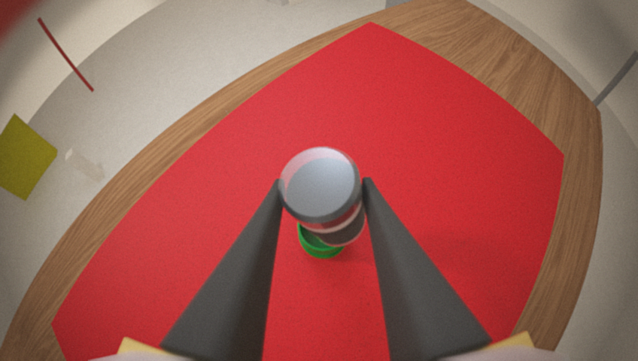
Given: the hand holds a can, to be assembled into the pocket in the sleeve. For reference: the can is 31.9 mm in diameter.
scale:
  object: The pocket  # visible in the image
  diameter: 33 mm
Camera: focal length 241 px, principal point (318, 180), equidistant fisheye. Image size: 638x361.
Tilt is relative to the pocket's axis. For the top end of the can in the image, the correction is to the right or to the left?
right
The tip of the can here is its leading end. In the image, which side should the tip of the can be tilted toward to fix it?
Left
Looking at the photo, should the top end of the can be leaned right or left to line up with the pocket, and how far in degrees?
Right, 11°
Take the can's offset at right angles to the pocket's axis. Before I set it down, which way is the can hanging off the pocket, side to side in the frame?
Right
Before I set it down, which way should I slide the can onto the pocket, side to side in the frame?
Left
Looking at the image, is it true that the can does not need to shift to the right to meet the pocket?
Yes
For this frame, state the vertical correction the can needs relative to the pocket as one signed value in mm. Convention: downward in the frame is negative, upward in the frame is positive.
+4.1 mm
